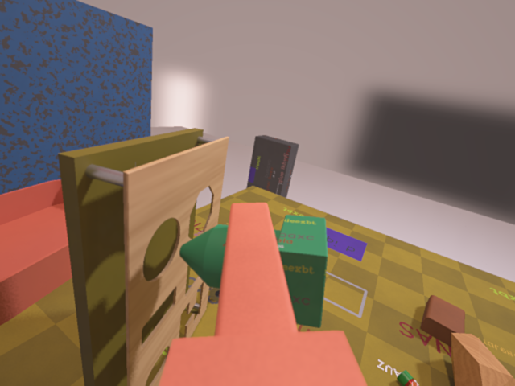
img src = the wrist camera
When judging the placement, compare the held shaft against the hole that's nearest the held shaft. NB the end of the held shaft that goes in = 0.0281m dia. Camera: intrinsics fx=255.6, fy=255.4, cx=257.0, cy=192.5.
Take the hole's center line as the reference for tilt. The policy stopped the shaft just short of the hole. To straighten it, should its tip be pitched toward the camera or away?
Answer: Its tip should be pitched toward the camera.

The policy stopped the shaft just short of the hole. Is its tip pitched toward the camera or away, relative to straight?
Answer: Its tip is pitched away from the camera.

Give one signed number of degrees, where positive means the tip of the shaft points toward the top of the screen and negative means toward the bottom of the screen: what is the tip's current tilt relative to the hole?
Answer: -9

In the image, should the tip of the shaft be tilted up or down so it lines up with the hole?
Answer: up

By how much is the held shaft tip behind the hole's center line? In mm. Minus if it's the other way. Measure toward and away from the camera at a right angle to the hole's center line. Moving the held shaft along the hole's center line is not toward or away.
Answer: +0.3

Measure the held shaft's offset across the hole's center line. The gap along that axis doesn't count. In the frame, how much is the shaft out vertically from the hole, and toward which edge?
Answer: 1.8 mm, toward the top edge

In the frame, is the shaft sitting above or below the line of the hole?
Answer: Above

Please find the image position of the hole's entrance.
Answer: (163, 249)

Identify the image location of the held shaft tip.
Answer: (182, 250)

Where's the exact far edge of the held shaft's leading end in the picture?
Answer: (185, 251)

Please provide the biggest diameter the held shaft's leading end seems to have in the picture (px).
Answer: 13 px

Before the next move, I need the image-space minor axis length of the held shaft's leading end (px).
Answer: 6 px

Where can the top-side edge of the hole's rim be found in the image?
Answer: (175, 218)

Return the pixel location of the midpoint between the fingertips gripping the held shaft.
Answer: (250, 252)

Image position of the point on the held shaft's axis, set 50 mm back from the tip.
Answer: (288, 263)

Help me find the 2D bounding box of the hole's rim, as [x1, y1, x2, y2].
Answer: [143, 217, 180, 282]

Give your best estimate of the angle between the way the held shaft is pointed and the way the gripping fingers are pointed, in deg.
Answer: 74 deg

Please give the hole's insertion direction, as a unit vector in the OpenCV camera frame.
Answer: [-0.96, -0.24, 0.16]

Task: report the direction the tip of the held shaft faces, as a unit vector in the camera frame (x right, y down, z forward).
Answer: [-0.98, -0.07, 0.21]

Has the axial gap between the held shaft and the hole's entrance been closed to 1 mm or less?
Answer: No

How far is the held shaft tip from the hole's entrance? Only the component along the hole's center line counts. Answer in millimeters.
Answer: 9.0 mm

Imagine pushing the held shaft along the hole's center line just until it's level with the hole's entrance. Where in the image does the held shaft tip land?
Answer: (165, 245)
